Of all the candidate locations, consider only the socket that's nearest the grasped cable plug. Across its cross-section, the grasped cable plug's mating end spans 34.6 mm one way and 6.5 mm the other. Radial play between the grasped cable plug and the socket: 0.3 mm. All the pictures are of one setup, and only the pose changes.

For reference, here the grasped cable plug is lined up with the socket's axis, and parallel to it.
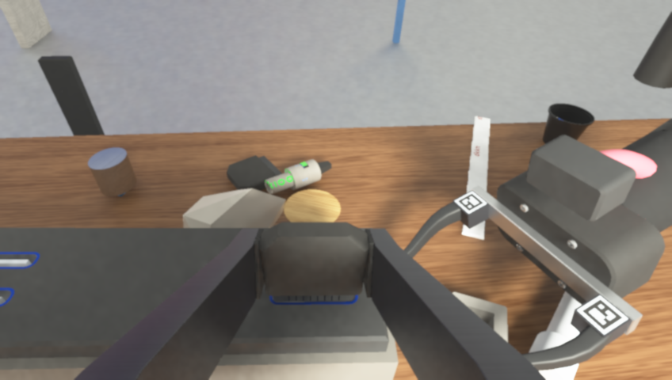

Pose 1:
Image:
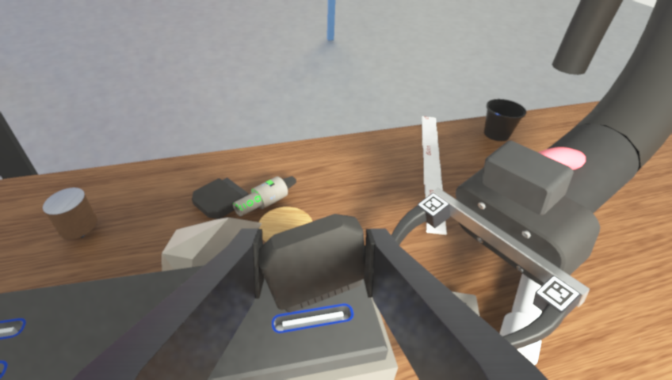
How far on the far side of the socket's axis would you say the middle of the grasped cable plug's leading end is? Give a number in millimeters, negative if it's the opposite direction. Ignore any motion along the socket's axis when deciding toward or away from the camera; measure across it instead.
0.9
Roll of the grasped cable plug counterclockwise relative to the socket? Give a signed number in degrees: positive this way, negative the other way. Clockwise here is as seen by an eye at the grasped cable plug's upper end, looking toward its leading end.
8
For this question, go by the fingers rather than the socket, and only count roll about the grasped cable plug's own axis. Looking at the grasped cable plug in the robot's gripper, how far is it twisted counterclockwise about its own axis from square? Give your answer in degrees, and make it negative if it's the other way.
18
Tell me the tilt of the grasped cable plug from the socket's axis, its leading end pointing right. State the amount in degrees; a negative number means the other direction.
9
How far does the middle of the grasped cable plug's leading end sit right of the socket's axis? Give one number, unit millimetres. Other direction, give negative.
4.3
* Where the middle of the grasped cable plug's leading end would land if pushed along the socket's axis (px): [322, 316]
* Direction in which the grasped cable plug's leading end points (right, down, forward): [0.12, 0.73, 0.67]

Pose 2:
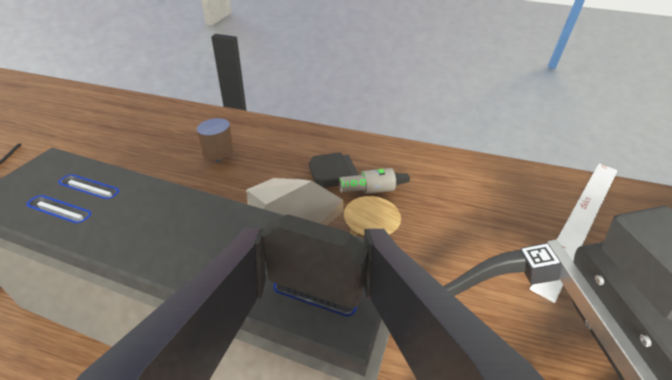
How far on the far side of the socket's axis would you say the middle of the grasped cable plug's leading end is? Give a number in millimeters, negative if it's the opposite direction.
0.0
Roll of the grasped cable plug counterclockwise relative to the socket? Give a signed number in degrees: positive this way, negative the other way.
0
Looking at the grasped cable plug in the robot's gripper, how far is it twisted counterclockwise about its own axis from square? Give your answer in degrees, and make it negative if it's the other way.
-22
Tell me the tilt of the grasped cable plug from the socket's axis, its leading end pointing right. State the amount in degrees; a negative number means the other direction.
0
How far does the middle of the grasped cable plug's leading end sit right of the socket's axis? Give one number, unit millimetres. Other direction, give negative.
0.0
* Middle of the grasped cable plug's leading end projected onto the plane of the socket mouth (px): [314, 295]
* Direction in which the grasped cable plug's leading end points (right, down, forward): [-0.03, 0.75, 0.66]

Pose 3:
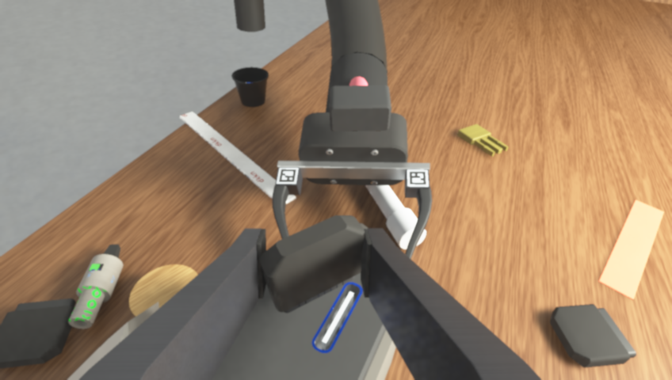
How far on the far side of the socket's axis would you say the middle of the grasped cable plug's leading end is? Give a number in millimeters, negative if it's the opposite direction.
4.4
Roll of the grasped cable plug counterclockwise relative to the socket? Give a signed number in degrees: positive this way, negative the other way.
-34
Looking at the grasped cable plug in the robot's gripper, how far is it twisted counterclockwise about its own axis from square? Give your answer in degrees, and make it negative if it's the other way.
27
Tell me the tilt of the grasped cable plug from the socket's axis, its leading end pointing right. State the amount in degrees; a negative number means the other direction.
3
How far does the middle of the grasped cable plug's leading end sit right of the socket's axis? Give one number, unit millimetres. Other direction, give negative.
-9.5
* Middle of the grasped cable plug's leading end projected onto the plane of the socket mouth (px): [318, 305]
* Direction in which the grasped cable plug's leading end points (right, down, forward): [0.02, 0.67, 0.74]

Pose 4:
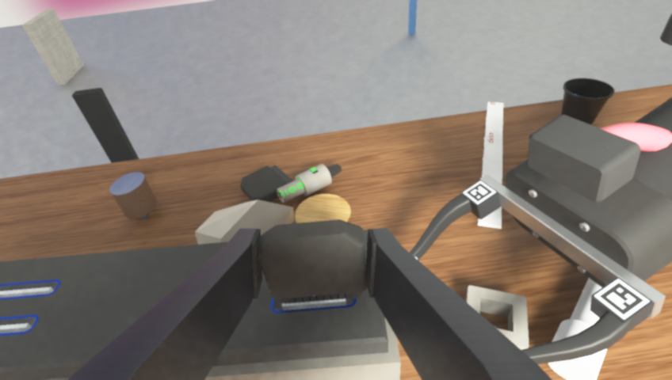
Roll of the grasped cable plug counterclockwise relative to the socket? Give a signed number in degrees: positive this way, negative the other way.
0
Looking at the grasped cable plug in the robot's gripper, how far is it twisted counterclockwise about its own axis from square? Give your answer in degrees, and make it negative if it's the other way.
0
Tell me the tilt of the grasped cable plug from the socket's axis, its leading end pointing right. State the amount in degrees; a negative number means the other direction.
0
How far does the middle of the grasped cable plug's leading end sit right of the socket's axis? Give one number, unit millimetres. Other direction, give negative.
3.6
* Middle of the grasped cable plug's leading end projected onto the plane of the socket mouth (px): [321, 299]
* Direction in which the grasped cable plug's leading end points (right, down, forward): [0.09, 0.75, 0.65]

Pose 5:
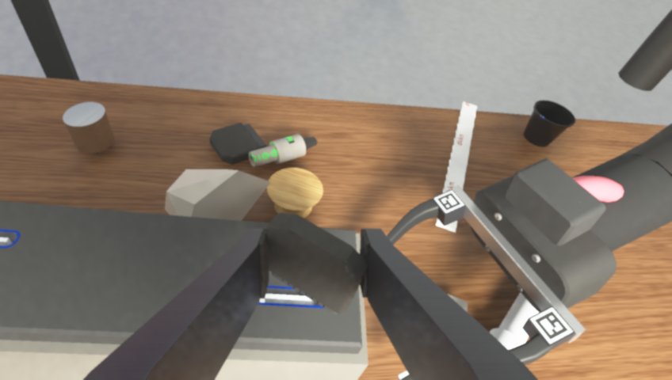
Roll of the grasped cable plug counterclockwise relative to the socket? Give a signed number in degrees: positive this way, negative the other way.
-31
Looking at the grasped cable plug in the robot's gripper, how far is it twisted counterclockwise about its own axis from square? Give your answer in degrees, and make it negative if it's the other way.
-32
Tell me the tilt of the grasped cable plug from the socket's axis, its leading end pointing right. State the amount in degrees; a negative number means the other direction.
0
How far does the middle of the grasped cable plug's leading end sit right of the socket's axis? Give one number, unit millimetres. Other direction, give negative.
3.8
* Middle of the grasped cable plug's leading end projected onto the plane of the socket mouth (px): [304, 298]
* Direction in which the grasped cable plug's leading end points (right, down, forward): [-0.16, 0.65, 0.74]

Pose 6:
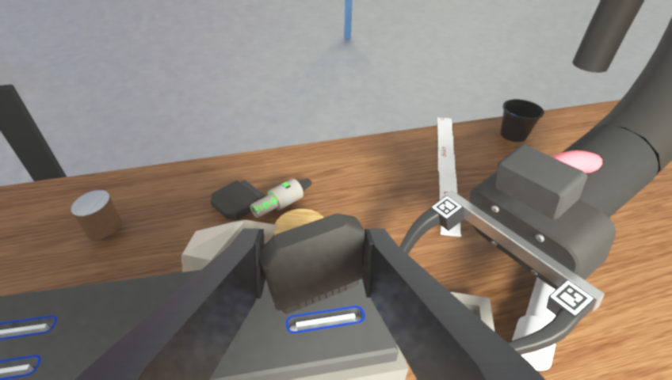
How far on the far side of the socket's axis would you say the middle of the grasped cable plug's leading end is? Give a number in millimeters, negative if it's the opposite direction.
-1.7
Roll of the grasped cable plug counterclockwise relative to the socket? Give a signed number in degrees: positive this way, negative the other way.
13
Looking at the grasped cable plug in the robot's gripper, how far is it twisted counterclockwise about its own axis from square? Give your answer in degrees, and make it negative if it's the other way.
21
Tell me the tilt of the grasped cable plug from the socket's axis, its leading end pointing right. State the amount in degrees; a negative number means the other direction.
4
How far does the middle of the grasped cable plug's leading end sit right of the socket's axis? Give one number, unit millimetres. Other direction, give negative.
-2.2
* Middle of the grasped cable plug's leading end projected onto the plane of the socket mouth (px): [321, 322]
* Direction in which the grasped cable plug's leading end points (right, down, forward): [0.06, 0.74, 0.67]

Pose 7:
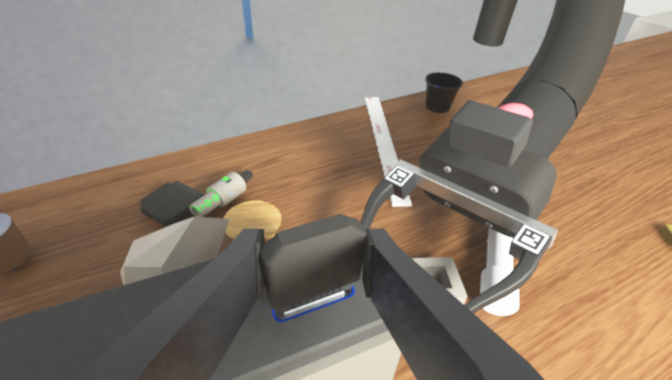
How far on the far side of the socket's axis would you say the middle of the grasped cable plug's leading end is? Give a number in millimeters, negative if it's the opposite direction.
0.0
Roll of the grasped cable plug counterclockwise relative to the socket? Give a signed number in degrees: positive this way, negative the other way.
0
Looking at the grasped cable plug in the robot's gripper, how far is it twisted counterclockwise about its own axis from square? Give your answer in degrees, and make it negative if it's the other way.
22
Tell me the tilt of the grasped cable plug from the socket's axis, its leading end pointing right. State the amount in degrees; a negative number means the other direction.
0
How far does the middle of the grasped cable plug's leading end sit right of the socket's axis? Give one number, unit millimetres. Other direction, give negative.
-0.1
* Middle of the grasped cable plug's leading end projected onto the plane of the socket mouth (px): [314, 300]
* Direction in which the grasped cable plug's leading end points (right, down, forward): [-0.04, 0.76, 0.65]
